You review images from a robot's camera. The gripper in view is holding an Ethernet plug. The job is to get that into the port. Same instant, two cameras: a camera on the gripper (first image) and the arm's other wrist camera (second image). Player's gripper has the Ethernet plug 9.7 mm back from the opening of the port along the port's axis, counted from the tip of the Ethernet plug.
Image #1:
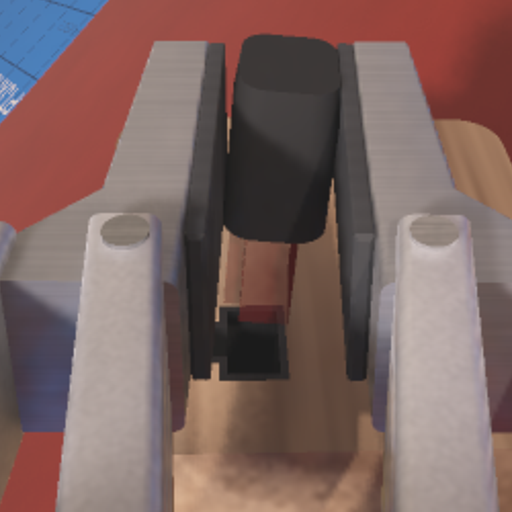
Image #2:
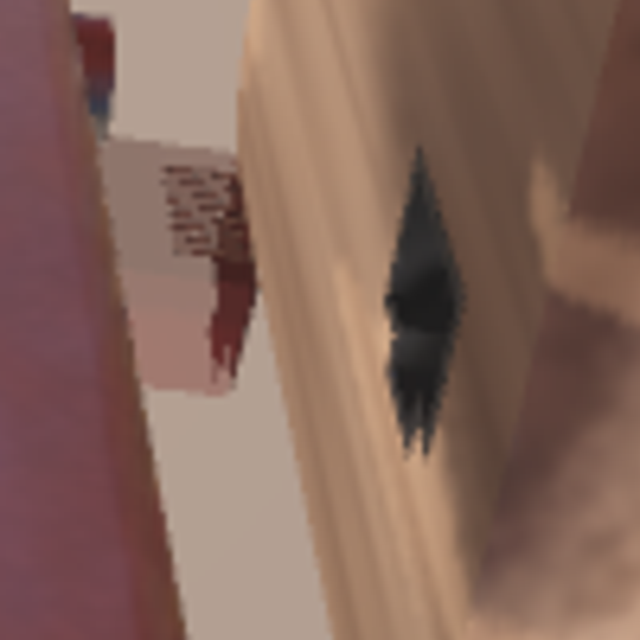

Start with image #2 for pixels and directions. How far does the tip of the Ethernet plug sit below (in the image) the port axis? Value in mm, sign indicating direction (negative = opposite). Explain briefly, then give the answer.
Tip at (234, 273), port at (423, 298)
Gap along the axis ≈ 9.7 mm
Pushed straight in, it lands at (431, 291)
Its miss has a component of 8.6 px up in the image
Scale that way ≈ 20.32 px/mm
Offset = 8.6 / 20.32 = 0.4 mm
Answer: -0.4
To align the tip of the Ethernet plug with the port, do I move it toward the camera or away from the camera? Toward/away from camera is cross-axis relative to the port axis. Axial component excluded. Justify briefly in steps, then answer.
Image #2: tip at (234, 273), port at (423, 298)
Image #1: tip at (264, 294), port at (253, 341)
Let g be the gap along the axis, d the offset away from image #2's camera, and s the offset downward in image #2
s ≈ -0.4 mm
In image #2 it looks 9.1 mm out along the axis: 0.97 g + 0.22 d = 9.1
In image #1 it looks 1.2 mm across the axis (right is positive): -0.57 d - 0.82 s = 1.2
Solving: g = 9.7 mm, d = -1.5 mm
Answer: away
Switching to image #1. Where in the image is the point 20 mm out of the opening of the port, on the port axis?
(257, 229)
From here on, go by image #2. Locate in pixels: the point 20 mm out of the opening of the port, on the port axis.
(21, 262)
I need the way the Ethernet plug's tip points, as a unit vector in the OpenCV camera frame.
[0.99, 0.13, 0.05]
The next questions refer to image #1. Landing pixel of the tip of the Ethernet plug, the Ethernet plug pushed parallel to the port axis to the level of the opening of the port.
(261, 347)
